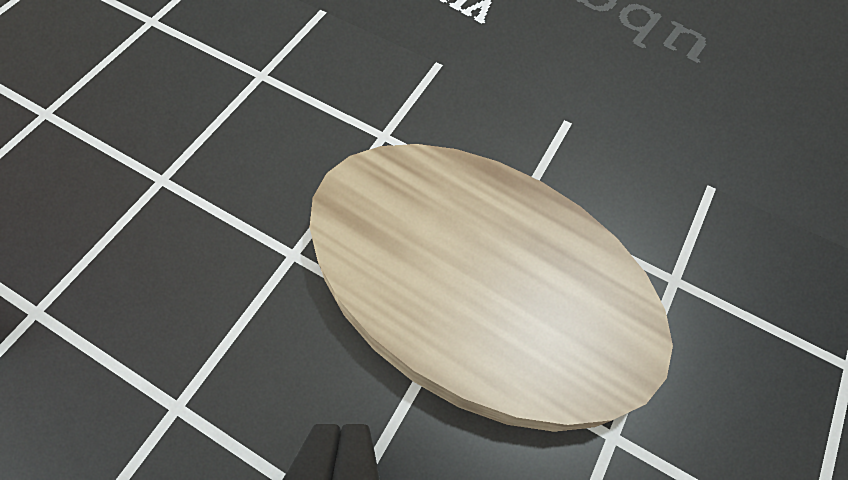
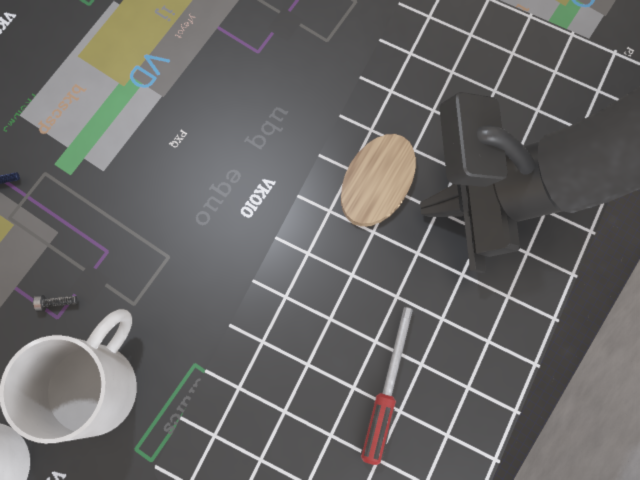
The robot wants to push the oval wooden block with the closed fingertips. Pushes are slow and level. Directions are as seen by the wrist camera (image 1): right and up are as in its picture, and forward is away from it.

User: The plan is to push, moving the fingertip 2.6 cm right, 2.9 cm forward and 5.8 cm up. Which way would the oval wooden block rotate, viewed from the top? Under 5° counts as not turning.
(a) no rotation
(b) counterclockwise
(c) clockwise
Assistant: c
